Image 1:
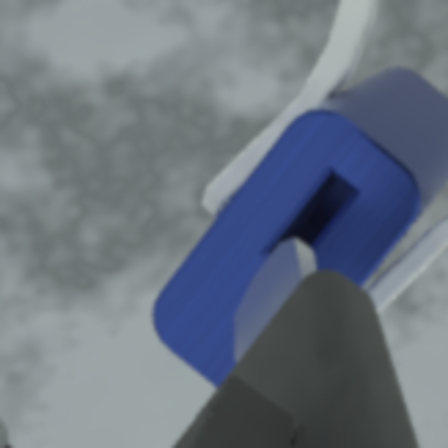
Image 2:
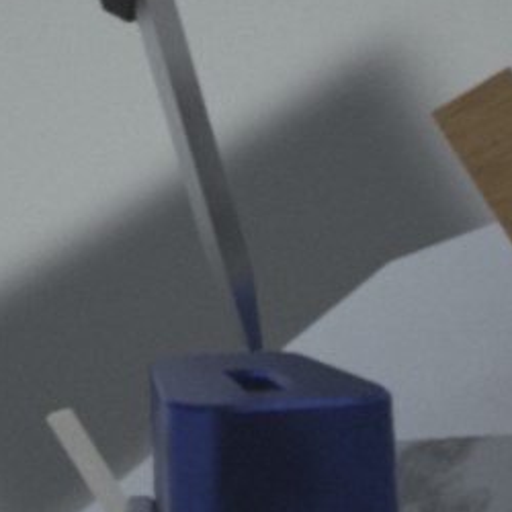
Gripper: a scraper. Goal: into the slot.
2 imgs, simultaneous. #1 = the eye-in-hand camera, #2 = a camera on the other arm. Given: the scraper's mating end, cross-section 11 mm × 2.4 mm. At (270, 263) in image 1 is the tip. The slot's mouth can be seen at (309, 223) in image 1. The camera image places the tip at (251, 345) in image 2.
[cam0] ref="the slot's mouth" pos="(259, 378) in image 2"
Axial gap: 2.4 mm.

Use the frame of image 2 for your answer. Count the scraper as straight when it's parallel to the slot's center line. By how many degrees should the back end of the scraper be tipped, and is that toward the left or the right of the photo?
13°, toward the right.
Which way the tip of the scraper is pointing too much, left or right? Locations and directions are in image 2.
It points too much to the right.
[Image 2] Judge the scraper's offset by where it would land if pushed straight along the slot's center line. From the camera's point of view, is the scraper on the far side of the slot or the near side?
The far side
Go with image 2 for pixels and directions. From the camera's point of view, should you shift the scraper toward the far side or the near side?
The near side
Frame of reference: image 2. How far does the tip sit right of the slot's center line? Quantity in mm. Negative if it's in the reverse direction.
-0.6
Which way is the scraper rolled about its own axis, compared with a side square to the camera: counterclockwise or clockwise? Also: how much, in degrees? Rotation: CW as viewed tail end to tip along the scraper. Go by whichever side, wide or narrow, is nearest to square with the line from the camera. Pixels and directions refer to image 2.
8 degrees counterclockwise
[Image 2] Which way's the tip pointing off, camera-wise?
Away from the camera.
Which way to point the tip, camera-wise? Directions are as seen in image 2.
Toward the camera.
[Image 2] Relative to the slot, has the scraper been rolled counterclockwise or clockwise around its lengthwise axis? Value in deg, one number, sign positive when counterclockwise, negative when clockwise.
0
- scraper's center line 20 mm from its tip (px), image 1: (277, 316)
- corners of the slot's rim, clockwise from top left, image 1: (329, 173), (353, 192), (289, 273), (266, 253)
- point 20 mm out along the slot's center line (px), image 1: (268, 259)
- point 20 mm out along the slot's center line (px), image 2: (248, 156)
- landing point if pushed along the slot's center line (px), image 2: (253, 370)
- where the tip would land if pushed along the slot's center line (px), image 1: (275, 259)
